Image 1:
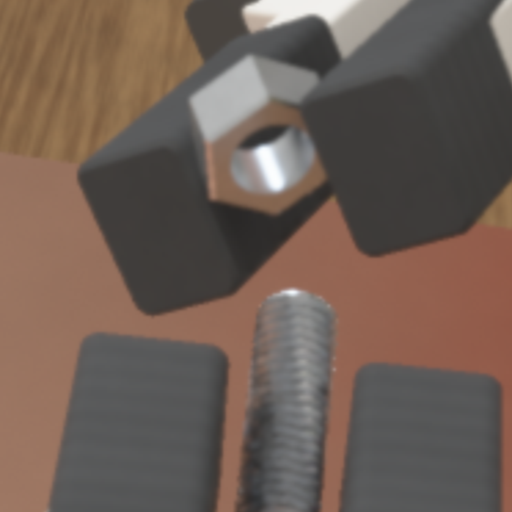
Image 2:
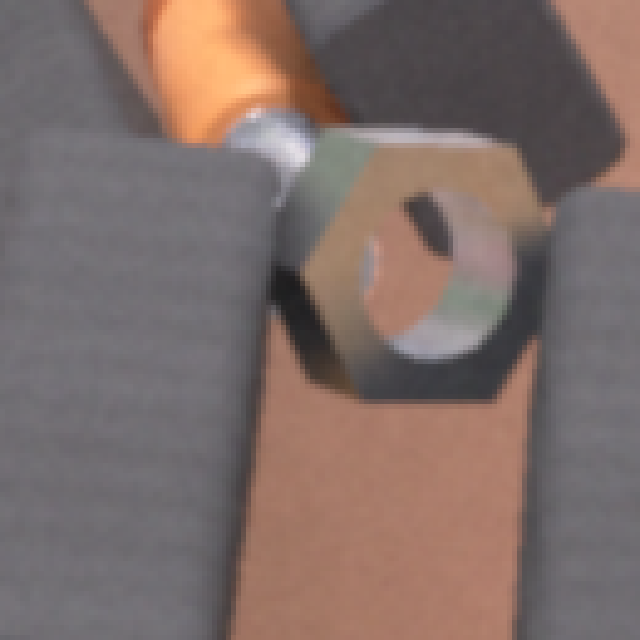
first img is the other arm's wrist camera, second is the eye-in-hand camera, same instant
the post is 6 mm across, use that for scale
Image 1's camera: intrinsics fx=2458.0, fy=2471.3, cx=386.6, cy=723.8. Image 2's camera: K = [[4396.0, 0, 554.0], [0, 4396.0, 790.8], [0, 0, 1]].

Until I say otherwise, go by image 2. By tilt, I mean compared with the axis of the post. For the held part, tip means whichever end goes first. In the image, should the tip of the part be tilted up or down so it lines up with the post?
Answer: up
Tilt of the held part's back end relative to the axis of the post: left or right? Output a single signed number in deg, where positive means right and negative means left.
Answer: 20
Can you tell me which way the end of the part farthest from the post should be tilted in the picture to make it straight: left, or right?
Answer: Left
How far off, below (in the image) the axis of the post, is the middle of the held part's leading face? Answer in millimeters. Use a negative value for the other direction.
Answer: -3
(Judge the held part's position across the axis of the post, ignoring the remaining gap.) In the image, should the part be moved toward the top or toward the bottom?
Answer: Bottom
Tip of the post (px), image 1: (297, 317)
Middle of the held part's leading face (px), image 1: (272, 159)
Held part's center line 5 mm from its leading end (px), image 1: (255, 116)
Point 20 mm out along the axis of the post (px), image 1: (317, 114)
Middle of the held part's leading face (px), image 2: (379, 256)
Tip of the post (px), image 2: (310, 263)
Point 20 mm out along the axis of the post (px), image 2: (350, 374)
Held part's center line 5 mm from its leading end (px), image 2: (437, 274)
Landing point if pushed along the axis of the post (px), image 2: (350, 191)
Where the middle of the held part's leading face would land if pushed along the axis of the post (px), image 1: (257, 296)
